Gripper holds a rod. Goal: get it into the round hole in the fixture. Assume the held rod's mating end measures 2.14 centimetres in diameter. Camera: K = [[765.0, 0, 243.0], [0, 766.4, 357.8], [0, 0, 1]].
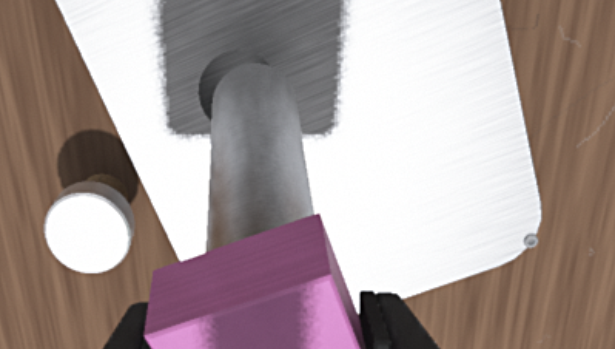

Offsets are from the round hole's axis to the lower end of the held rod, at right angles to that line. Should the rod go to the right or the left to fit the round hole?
It should go to the left.

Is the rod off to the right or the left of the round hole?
It's off to the right.

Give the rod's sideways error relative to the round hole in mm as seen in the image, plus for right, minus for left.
+4.3 mm

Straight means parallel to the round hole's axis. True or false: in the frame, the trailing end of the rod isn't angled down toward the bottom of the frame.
False

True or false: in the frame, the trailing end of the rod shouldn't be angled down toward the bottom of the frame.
True

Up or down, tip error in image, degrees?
Up 8°

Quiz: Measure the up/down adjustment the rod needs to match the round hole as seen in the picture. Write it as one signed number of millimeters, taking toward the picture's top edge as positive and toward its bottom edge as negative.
-2.8 mm

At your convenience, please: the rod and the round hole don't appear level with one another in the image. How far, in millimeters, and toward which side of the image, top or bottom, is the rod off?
Toward the top, 2.8 mm

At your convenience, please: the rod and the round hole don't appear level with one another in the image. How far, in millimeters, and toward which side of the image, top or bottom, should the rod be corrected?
Toward the bottom, 2.8 mm
